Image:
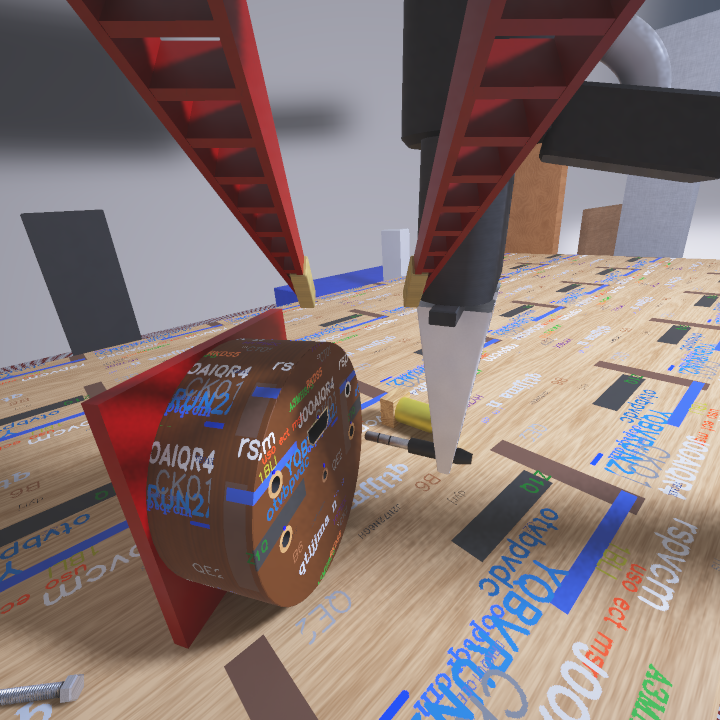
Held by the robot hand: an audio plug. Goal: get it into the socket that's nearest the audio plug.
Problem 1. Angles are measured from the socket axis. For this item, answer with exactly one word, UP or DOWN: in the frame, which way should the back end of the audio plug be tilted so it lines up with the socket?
UP
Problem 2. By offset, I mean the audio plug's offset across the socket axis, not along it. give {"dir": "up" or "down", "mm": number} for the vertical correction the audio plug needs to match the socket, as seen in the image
{"dir": "up", "mm": 1.5}
